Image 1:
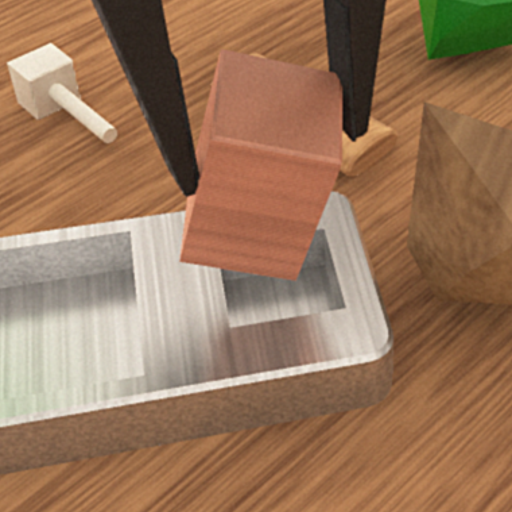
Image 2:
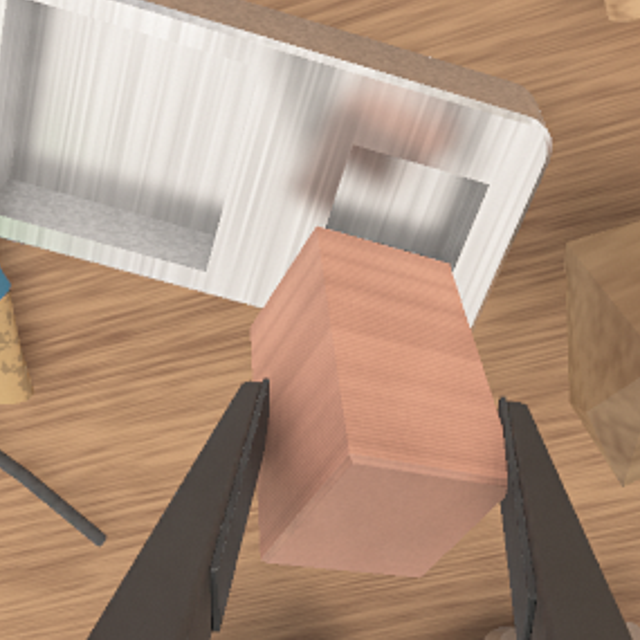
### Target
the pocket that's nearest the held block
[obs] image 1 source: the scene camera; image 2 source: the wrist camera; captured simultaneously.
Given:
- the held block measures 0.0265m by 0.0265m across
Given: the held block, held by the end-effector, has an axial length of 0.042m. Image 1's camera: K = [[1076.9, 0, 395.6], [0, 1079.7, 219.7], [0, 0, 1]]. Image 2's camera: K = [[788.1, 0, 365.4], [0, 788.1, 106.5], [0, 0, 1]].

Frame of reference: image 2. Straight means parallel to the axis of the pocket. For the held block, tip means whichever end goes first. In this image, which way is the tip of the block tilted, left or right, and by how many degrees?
Left, 11 degrees
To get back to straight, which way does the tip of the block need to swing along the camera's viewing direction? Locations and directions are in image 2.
Away from the camera
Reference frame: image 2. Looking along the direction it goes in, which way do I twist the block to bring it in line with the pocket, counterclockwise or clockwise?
Twist it 11° counterclockwise.
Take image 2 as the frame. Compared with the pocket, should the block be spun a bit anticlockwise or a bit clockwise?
anticlockwise
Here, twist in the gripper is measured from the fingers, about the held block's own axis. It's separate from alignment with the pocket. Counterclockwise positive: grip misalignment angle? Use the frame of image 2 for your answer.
-27°
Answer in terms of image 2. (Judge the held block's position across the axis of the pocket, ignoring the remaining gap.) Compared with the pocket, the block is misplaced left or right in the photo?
Left
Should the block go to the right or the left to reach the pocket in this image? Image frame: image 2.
The right
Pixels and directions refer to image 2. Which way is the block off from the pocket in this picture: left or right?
left
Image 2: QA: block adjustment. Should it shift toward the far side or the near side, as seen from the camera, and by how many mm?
Near side, 1 mm
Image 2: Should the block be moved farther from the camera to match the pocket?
No
